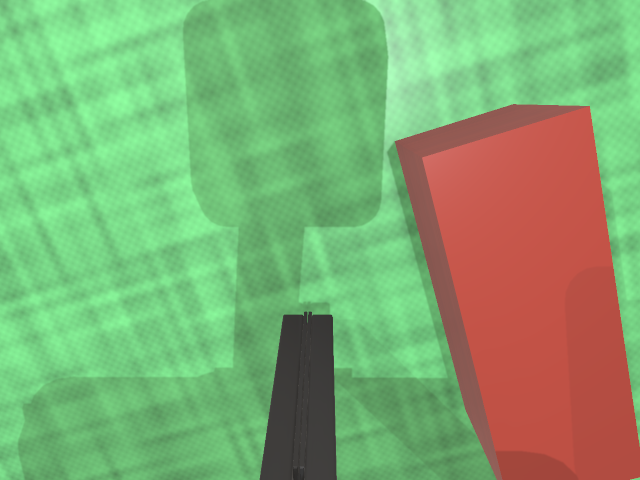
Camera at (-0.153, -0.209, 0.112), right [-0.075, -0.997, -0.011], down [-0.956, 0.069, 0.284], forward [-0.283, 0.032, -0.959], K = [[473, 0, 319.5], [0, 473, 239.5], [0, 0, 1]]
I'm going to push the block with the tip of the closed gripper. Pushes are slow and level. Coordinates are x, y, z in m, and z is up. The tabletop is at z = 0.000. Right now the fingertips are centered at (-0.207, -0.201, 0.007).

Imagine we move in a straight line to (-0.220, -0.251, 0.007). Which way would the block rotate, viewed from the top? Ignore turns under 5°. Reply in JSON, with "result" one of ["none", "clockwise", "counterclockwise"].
{"result": "counterclockwise"}

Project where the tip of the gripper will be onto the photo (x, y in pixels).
(511, 366)

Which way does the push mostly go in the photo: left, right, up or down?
right
